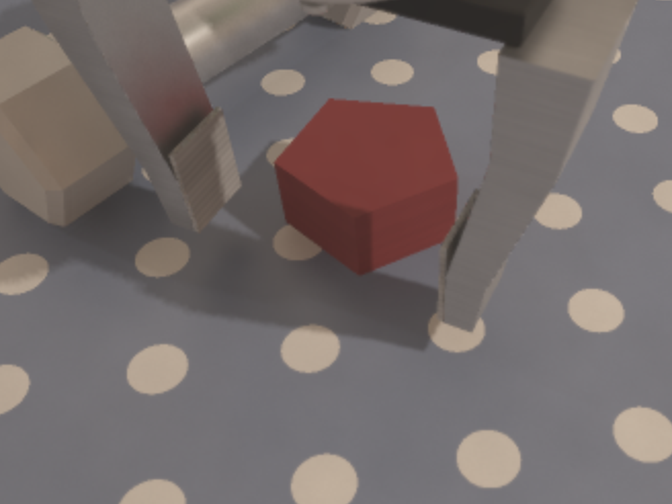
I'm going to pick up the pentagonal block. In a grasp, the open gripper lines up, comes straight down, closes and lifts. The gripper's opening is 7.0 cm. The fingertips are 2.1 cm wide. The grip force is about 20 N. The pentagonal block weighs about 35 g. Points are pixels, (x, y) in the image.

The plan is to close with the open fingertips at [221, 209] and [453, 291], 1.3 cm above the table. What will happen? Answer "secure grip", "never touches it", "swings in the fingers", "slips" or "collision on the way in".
slips
